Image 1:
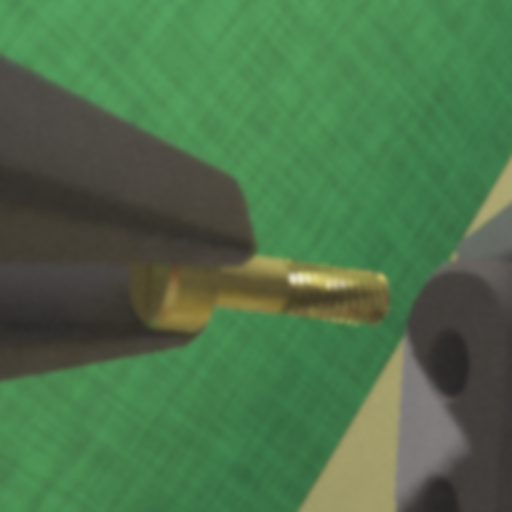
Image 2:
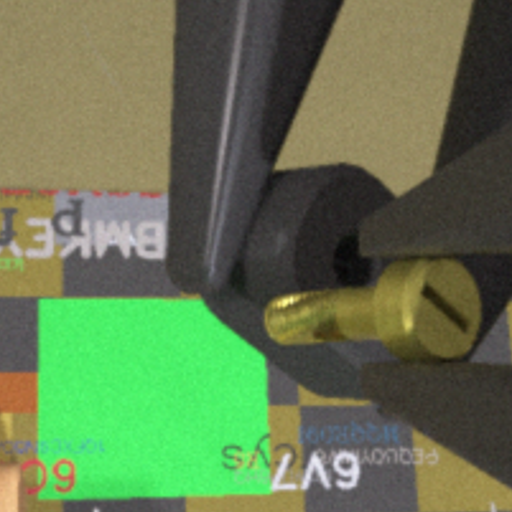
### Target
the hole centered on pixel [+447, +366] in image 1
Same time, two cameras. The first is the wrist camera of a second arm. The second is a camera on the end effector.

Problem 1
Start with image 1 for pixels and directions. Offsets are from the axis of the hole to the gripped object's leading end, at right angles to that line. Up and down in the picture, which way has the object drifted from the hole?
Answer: Up
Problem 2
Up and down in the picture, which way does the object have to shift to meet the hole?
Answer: Down
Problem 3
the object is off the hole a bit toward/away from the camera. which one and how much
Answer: away, 11 mm
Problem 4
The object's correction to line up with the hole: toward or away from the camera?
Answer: Toward
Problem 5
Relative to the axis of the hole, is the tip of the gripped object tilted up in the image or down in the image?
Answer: Down
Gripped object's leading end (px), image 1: x=376, y=299
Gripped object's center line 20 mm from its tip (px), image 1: x=179, y=273
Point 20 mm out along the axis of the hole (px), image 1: x=240, y=354
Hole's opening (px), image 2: x=357, y=262
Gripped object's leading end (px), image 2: x=283, y=319
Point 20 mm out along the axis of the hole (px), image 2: x=498, y=257
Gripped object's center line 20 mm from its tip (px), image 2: x=424, y=309
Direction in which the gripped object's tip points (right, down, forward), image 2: [-0.69, 0.01, 0.72]
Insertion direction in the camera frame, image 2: [-0.70, -0.04, 0.72]
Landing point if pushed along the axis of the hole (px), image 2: x=276, y=319
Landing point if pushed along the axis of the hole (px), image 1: x=387, y=300
